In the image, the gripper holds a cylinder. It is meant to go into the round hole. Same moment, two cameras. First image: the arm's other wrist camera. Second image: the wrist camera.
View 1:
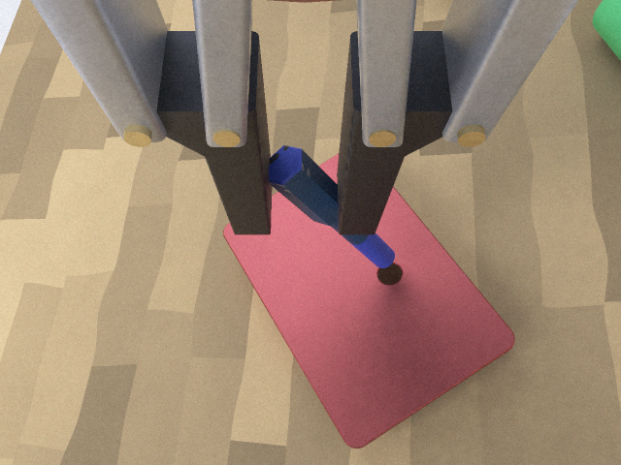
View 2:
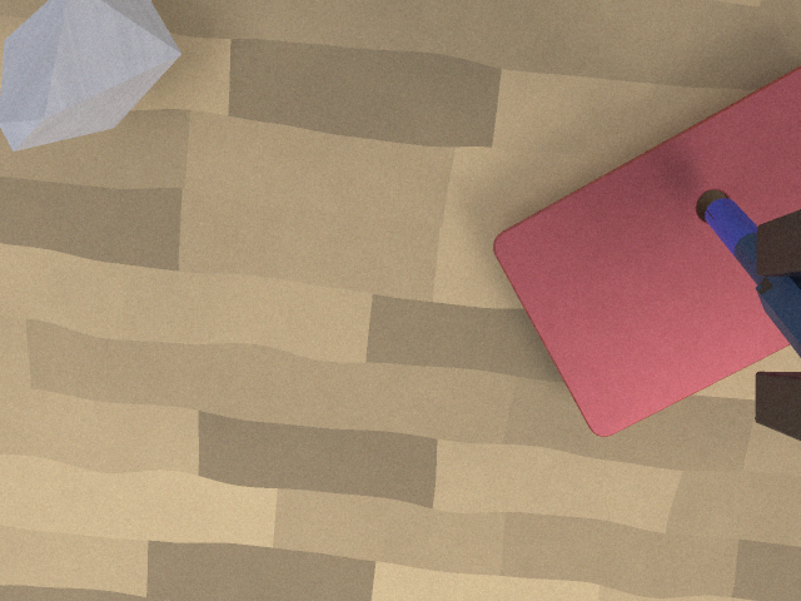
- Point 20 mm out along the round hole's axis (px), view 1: [382, 246]
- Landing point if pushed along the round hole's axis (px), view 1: [387, 268]
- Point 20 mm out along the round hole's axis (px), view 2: [752, 215]

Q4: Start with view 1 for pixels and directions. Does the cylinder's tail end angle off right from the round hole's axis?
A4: No

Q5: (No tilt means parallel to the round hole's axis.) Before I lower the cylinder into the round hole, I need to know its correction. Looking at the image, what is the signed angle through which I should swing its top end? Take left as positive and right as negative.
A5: -16°
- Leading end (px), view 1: [384, 257]
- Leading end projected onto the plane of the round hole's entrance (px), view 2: [706, 209]

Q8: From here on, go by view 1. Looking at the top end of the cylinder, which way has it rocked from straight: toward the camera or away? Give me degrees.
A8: Away from the camera, 4°

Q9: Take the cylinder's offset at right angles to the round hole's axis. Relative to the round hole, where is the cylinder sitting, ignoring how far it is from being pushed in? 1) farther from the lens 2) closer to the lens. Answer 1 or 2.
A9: 1

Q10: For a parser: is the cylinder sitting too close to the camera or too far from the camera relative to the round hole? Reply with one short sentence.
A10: It is too far from the camera.
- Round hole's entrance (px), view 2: [713, 206]
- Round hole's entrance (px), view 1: [389, 273]
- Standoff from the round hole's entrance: 8.4 mm
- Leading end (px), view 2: [720, 212]
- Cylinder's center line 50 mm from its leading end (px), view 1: [299, 179]
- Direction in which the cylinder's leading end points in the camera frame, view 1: [0.50, 0.39, 0.77]

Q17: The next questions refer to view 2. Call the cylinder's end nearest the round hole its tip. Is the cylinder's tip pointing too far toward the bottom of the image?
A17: No

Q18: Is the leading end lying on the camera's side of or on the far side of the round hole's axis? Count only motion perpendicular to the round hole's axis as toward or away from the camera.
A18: Camera's side

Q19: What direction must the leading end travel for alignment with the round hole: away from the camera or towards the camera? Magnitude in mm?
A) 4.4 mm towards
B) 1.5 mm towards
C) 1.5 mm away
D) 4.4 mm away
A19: C
